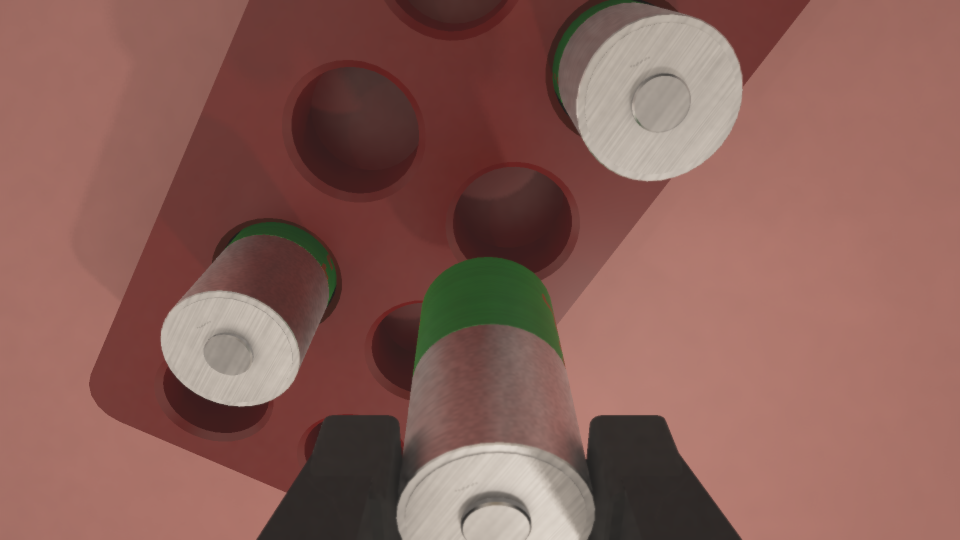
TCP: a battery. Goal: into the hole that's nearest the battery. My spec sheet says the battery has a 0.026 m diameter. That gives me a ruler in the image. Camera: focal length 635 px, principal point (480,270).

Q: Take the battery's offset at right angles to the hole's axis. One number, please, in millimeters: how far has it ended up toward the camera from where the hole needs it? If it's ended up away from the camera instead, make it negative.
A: -9.0 mm
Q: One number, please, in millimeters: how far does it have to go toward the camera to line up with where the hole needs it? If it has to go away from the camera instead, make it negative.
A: +9.0 mm
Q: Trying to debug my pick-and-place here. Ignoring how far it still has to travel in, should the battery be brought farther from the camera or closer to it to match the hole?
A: Closer
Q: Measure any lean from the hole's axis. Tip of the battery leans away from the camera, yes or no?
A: No
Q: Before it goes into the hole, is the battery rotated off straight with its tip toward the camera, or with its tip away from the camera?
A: It's rotated with its tip toward the camera.
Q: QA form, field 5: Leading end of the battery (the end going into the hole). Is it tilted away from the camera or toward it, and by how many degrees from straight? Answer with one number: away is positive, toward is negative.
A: -2°
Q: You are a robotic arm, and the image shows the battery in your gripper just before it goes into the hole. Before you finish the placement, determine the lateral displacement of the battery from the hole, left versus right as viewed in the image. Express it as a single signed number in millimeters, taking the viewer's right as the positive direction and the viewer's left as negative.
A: -6.6 mm
